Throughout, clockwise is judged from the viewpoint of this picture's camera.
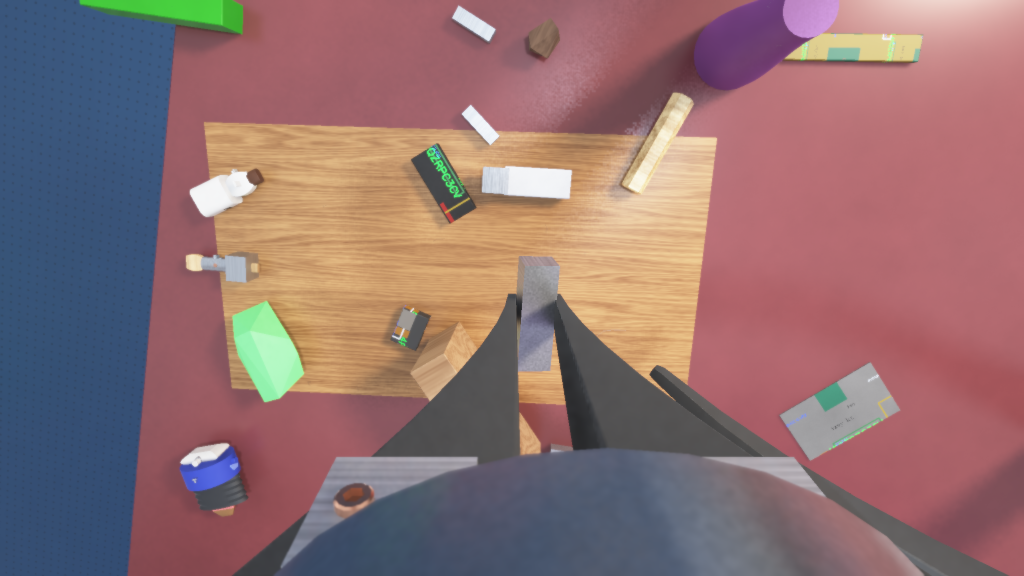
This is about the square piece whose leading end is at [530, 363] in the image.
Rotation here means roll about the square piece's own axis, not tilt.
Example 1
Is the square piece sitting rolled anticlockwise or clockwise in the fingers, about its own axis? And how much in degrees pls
anticlockwise, 9.0°
